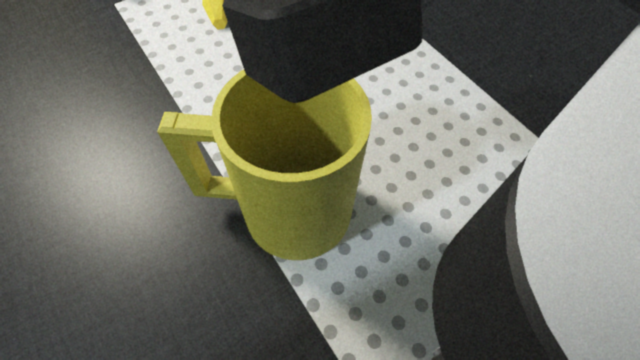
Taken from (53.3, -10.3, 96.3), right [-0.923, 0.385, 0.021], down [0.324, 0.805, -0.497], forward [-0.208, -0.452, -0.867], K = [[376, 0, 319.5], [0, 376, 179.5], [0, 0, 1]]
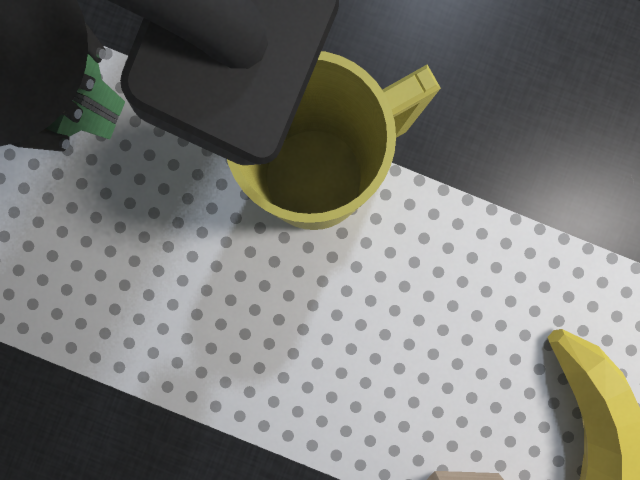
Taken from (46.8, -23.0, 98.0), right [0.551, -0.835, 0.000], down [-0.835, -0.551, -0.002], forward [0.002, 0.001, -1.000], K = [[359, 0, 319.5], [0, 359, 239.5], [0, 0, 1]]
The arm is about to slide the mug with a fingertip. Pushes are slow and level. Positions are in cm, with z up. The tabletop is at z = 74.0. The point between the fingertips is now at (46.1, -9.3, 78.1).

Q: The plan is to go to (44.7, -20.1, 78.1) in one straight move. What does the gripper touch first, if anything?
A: The mug
